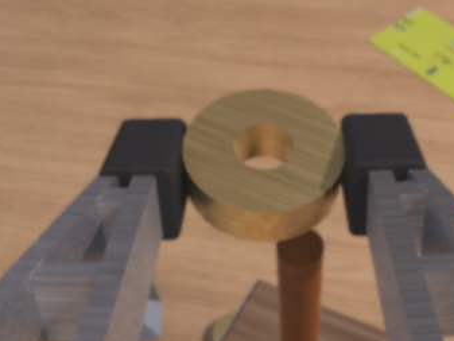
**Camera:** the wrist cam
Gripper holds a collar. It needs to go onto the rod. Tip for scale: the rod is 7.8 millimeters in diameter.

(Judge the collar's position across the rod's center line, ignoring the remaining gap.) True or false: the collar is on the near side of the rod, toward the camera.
False
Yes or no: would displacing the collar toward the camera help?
Yes
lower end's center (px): (263,178)
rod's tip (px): (300,246)
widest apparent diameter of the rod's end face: 48 px
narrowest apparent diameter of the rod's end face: 40 px
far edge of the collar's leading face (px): (262,122)
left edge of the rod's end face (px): (275,246)
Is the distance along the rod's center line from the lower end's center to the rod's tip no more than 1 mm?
no
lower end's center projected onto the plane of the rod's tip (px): (266,224)
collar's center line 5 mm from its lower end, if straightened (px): (261,156)
